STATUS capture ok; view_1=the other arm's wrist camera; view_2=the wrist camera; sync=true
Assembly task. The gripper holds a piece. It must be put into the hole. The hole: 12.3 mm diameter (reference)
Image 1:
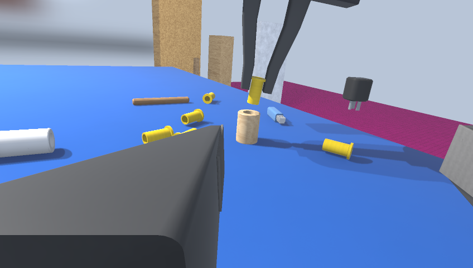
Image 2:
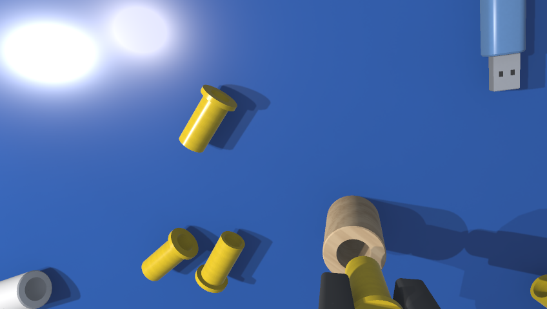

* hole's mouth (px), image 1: (249, 112)
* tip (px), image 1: (252, 103)
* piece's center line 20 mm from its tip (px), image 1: (257, 82)
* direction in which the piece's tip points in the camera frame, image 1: [-0.19, 0.92, 0.35]
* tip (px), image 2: (362, 271)
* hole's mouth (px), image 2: (353, 255)
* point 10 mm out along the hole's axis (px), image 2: (354, 270)
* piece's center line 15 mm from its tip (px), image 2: (371, 301)
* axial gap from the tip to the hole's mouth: 9.6 mm
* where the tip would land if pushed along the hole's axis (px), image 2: (361, 256)
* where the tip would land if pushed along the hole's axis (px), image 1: (252, 112)
